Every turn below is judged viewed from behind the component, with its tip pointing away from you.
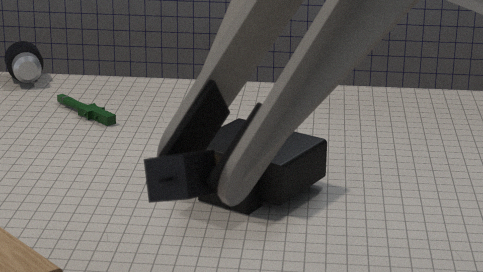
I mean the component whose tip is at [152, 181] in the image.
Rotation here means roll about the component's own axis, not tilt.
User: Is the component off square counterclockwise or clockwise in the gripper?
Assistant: clockwise

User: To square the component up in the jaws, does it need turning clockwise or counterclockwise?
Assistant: counterclockwise
